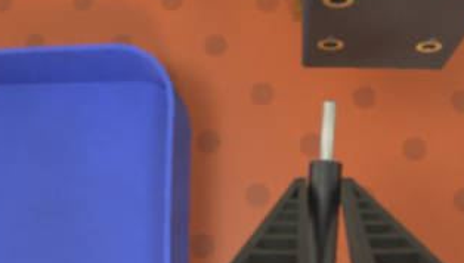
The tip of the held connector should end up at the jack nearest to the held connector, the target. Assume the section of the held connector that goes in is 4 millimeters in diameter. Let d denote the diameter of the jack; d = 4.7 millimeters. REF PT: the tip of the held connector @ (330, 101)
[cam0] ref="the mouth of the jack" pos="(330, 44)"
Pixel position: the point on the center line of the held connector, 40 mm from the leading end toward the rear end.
(320, 243)

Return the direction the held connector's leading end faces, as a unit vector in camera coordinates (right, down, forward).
[0.08, -0.96, 0.28]

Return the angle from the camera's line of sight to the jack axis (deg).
68°

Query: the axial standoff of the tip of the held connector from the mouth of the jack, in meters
0.017 m

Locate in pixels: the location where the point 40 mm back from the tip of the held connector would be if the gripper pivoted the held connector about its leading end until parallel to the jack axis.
(331, 244)

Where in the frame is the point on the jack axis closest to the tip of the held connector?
(331, 99)

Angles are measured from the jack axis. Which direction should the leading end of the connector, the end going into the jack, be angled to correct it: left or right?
left

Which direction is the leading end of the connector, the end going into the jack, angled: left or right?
right

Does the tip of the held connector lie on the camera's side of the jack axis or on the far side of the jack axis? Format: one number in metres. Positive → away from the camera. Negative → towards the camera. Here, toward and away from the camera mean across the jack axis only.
0.002

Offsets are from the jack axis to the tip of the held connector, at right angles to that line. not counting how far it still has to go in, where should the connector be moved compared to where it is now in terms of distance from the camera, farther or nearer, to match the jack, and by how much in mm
nearer, 2 mm

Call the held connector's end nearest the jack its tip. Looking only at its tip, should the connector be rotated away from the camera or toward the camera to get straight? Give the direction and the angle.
Toward the camera, 3°

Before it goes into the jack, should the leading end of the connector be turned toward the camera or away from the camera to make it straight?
toward
